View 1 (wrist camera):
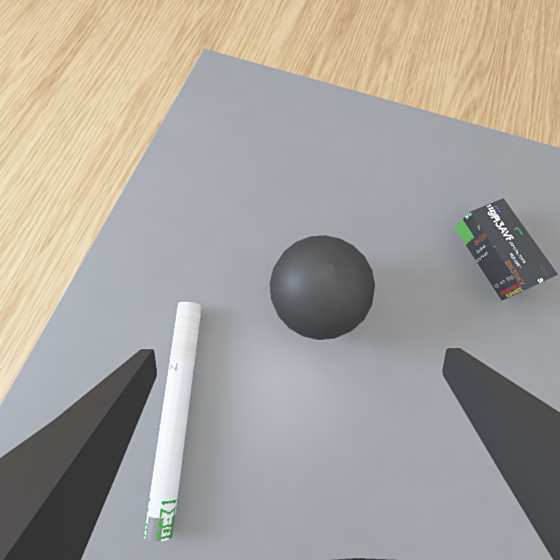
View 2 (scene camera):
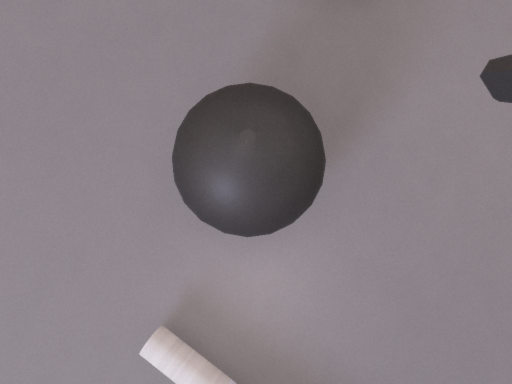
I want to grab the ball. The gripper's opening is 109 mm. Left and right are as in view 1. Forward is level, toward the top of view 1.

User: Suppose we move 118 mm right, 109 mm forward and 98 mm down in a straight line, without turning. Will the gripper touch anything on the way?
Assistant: Yes
